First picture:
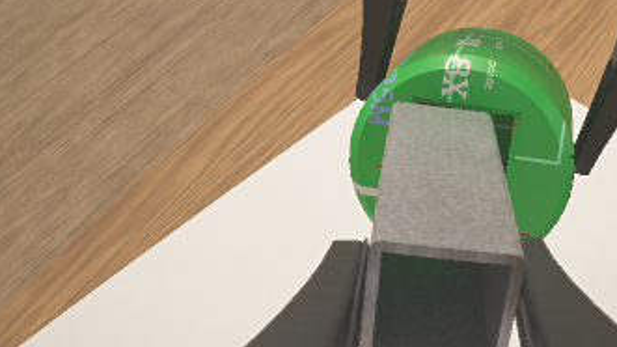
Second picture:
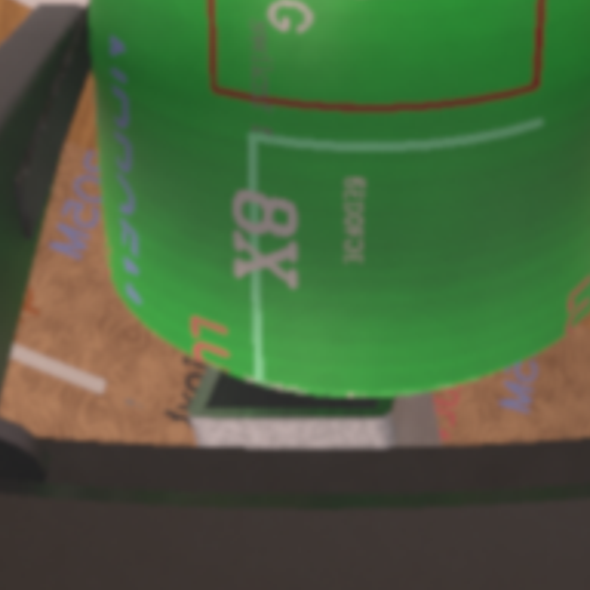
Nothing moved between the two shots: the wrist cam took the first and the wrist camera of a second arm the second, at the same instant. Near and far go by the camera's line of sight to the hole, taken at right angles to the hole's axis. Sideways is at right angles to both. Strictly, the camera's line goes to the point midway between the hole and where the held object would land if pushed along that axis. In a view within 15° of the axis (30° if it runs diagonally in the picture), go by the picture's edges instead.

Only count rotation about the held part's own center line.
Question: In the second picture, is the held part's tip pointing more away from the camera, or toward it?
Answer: Toward
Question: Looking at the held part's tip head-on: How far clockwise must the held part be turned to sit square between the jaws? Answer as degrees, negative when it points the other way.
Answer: 8
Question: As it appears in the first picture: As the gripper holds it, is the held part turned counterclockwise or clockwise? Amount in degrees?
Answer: Clockwise, 8°
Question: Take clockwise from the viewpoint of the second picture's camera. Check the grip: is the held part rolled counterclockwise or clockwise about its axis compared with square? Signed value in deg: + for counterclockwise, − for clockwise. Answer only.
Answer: 8
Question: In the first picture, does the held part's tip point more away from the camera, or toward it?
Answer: Away
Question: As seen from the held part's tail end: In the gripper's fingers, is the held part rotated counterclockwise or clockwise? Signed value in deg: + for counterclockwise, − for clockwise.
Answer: -8
